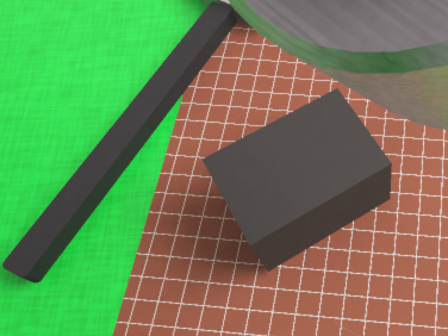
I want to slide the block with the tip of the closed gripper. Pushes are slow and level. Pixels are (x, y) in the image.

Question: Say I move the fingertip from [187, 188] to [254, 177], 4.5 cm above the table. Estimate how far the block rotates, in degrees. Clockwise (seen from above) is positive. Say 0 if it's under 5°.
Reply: 0
